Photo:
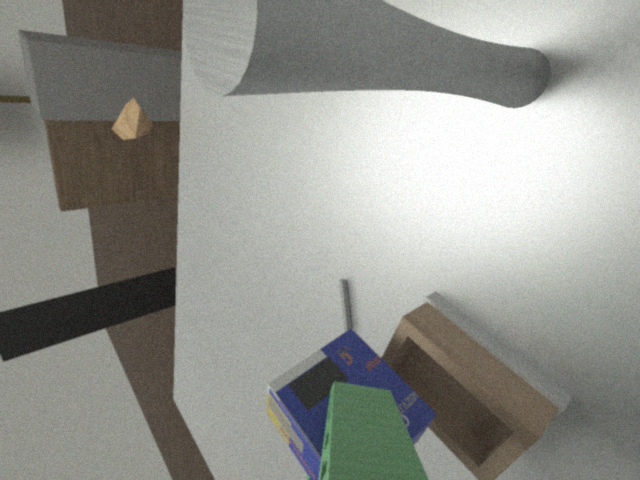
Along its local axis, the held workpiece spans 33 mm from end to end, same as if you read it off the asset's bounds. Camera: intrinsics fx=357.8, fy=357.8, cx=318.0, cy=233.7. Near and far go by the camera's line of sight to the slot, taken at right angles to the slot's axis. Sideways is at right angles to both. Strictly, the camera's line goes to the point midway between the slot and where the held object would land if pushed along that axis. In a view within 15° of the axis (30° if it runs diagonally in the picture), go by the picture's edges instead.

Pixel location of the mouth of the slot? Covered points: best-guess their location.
(441, 398)
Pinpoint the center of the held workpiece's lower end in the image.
(384, 381)
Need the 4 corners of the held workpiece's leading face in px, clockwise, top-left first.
(353, 329), (435, 412), (419, 436), (345, 356)
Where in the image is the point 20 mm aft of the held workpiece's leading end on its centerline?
(337, 420)
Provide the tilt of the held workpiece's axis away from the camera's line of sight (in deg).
61
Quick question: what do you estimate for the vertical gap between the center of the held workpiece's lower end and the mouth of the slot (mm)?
9.4
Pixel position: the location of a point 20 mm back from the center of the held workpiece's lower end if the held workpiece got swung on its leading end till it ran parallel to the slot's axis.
(340, 414)
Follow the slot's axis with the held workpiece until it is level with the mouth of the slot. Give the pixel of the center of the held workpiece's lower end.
(402, 368)
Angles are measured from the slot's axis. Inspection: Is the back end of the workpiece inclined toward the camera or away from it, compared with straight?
The back end is inclined 10° away from the camera.
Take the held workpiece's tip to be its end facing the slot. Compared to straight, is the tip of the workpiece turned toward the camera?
Yes
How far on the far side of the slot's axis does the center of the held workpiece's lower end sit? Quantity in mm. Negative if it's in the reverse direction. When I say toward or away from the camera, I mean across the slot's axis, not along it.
5.3
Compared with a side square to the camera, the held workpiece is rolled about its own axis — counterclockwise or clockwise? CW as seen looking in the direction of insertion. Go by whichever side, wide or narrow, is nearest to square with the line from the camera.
counterclockwise
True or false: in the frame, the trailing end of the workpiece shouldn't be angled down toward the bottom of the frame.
True
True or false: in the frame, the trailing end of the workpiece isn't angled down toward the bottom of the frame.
False
